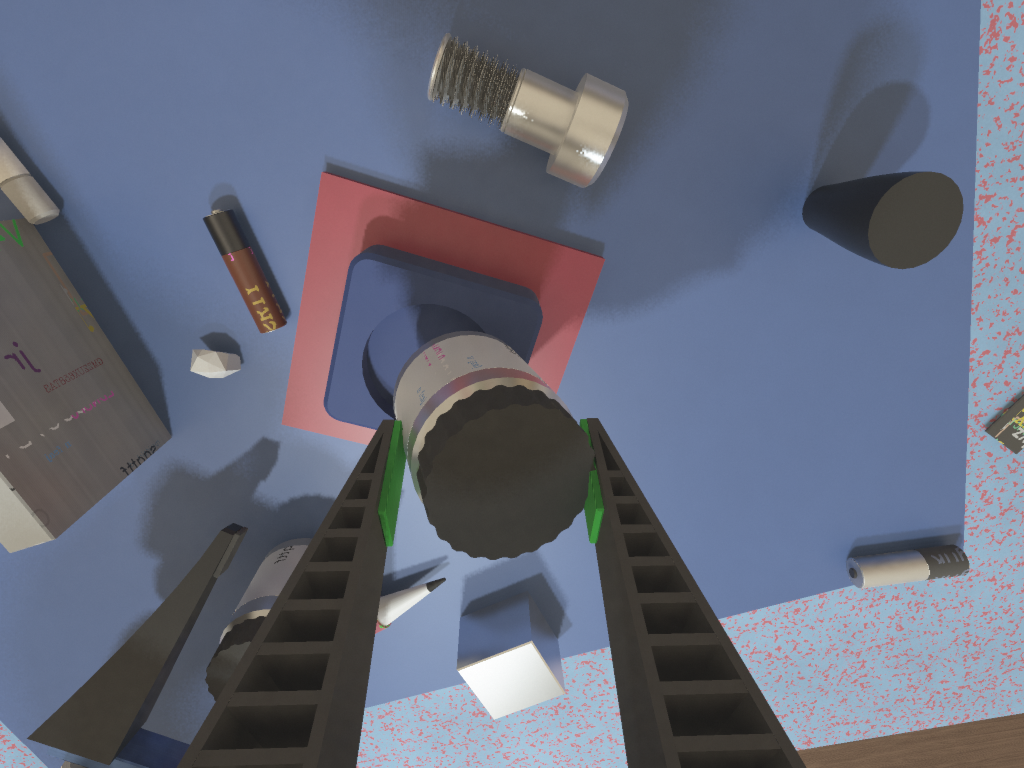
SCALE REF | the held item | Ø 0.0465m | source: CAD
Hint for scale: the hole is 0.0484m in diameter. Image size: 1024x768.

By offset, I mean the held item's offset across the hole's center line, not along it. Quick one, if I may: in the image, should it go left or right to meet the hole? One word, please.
left
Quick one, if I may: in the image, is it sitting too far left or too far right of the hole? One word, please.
right
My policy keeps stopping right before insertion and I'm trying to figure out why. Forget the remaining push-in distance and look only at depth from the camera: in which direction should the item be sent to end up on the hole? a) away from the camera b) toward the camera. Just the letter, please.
b
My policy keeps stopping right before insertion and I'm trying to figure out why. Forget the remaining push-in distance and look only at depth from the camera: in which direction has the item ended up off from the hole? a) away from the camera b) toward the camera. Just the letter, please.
a
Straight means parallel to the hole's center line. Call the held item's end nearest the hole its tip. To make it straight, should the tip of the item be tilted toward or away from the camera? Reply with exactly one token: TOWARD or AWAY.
TOWARD
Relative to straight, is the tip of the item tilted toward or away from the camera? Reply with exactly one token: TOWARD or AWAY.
AWAY
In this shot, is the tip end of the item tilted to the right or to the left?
It's tilted to the left.
